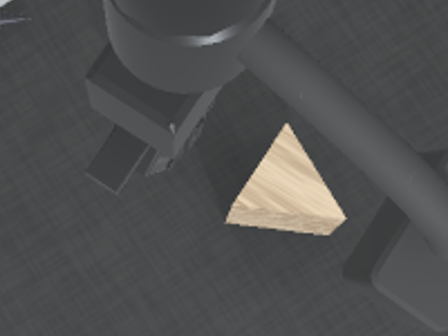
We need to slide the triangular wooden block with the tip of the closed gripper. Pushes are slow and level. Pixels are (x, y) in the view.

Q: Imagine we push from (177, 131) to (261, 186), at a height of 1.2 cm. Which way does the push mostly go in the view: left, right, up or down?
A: right

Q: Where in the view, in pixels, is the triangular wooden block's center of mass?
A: (281, 192)

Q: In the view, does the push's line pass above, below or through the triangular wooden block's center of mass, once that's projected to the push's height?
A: Through it

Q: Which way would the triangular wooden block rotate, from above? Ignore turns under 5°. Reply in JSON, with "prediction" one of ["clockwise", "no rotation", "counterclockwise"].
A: {"prediction": "no rotation"}
